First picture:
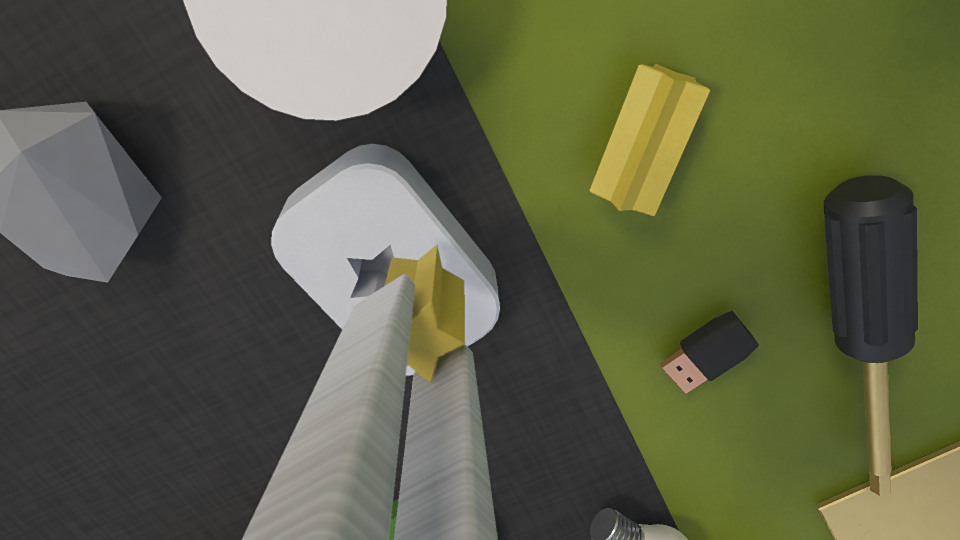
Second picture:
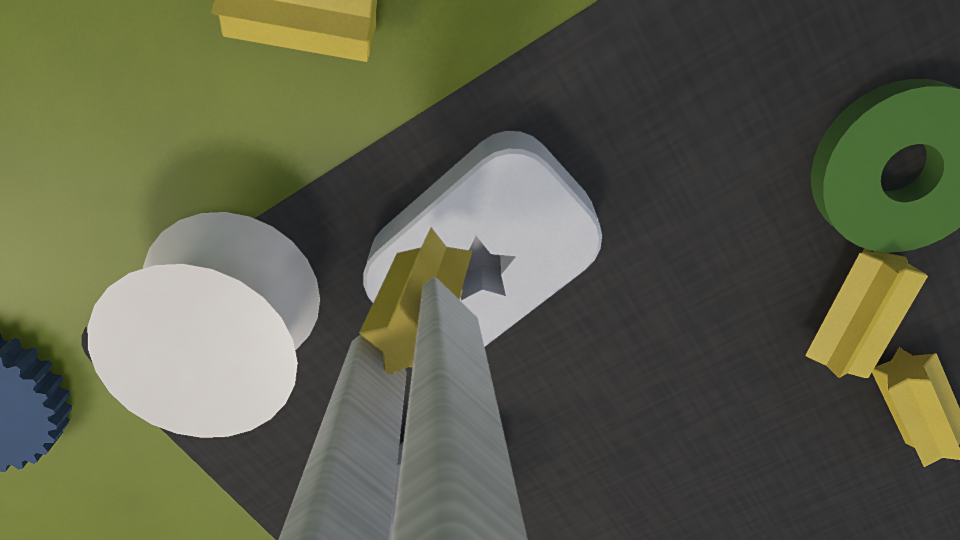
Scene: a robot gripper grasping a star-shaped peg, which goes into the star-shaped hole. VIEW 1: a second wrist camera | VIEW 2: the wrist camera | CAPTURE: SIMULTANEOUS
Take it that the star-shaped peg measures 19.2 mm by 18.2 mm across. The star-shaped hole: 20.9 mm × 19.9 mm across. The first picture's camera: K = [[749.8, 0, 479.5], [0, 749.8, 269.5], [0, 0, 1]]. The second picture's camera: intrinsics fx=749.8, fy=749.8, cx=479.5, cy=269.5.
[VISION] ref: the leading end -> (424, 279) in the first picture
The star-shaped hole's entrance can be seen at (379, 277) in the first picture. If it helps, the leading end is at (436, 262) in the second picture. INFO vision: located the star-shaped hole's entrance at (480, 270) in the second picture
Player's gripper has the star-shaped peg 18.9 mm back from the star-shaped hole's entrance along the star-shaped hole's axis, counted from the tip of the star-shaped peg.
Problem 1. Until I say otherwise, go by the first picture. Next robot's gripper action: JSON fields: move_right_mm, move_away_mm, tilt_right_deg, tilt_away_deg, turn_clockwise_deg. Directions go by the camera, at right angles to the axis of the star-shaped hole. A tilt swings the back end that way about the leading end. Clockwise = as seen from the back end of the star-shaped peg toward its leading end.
{"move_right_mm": -11.8, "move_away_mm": 11.3, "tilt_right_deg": 2, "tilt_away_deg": 7, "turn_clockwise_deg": -1}
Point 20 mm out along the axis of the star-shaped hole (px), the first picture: (374, 314)
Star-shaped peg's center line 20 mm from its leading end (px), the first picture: (420, 311)
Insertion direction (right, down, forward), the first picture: [-0.04, -0.47, 0.88]
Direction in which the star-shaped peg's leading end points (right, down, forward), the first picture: [-0.02, -0.35, 0.94]
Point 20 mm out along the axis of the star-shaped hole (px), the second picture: (480, 306)
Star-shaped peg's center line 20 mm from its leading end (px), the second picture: (421, 303)
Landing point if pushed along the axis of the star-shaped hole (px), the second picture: (439, 231)
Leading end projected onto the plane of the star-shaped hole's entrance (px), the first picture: (426, 246)
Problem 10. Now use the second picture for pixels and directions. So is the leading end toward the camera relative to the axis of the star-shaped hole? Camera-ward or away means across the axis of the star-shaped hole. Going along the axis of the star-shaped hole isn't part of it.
Yes
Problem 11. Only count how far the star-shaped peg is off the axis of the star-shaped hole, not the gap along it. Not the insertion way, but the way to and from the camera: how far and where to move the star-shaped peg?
11.4 mm farther from the camera
